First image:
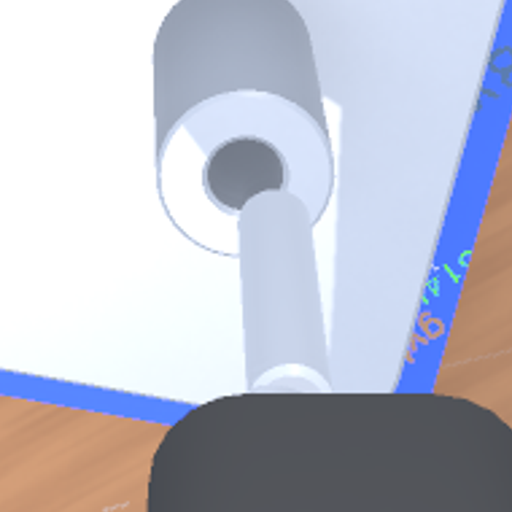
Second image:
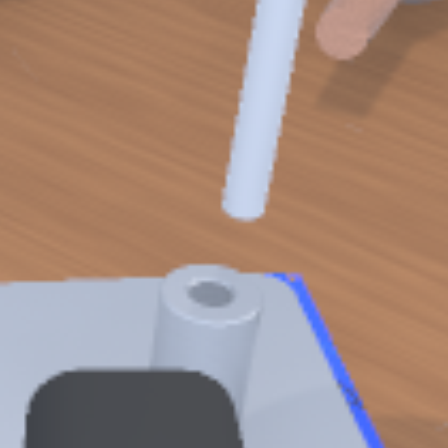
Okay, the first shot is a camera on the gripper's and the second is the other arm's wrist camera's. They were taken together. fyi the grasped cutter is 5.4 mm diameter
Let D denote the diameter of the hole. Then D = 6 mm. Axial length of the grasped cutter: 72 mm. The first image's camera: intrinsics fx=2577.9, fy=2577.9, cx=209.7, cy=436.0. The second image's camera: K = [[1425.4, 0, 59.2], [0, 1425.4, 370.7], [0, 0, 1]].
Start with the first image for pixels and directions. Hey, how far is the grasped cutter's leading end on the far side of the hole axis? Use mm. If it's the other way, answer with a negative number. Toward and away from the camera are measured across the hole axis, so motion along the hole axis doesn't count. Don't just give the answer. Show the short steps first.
The first image: leading end at (274, 221), hole at (245, 177)
The second image: leading end at (242, 211), hole at (211, 291)
Let g be the gap along the axis, d the offset away from the first image's camera, and s the offset to the right in the first image
s ≈ 1.8 mm
In the first image it looks 3.5 mm out along the axis: 0.37 g + 0.93 d - 0.01 s = 3.5
In the second image it looks 10.8 mm out along the axis: 0.82 g - 0.34 d - 0.45 s = 10.8
Solving: g = 13.5 mm, d = -1.6 mm
Answer: -1.6

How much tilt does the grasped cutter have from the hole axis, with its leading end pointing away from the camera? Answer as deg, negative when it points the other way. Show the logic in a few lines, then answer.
If it were straight, the grasped cutter would be seen about 23° from end-on
It's seen about 21° from end-on
Its rear end leans 23 - 21 = 2° toward the camera, so its leading end points away from the camera
Answer: 2

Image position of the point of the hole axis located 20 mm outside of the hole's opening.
(256, 280)

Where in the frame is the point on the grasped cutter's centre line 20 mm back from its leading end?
(283, 327)

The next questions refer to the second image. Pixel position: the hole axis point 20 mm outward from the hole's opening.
(231, 163)

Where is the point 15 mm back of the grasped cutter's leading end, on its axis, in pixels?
(261, 106)

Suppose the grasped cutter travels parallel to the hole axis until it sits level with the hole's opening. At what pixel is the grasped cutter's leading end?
(228, 296)

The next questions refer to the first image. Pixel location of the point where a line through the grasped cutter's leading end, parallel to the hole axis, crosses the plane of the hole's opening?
(265, 155)

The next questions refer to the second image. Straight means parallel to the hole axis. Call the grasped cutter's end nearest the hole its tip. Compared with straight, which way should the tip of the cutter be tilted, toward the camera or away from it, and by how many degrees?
Away from the camera, 2°

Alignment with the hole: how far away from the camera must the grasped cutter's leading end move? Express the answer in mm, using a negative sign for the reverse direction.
0.4

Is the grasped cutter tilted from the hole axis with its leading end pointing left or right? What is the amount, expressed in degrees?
1° left

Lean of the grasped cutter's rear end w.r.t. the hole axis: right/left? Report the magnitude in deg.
1° right
